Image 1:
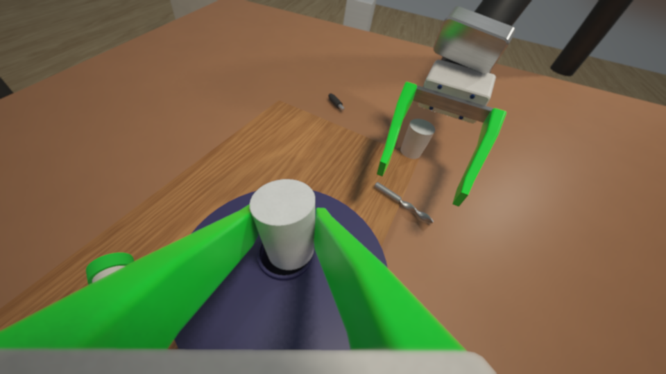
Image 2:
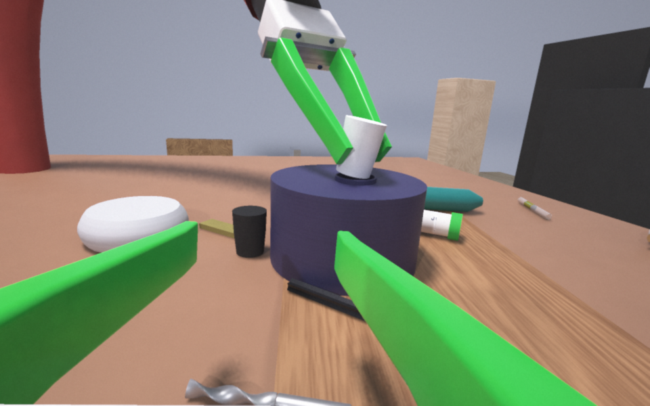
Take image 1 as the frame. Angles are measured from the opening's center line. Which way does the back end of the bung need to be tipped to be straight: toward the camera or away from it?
The back end needs to be tipped toward the camera.
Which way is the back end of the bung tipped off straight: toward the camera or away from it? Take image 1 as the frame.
The back end is tipped away from the camera.
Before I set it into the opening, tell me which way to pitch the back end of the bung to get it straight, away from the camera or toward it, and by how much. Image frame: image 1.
Toward the camera by 7°
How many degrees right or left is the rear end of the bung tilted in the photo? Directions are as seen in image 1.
7° left.
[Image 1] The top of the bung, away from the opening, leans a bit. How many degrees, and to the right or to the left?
7° to the left
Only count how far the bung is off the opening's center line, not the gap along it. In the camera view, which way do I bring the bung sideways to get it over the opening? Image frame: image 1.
To the left
